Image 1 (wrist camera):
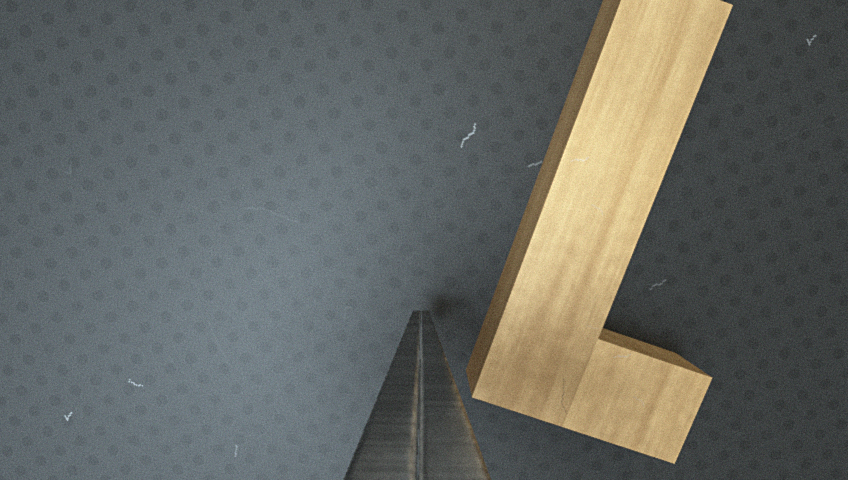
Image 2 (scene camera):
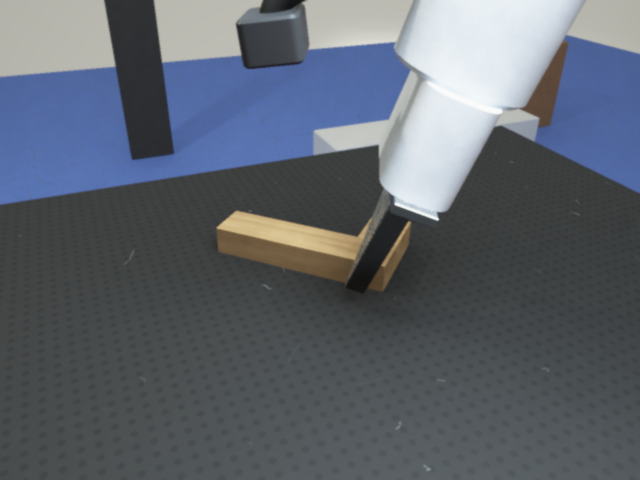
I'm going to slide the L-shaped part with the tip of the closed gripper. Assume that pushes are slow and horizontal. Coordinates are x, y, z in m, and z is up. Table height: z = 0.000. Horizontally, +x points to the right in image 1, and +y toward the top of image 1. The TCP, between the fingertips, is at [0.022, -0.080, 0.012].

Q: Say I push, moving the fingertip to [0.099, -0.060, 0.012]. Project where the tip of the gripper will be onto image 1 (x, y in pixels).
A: [670, 260]

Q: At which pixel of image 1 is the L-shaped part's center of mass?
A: [592, 250]

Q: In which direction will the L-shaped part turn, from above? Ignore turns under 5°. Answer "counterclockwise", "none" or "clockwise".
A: counterclockwise
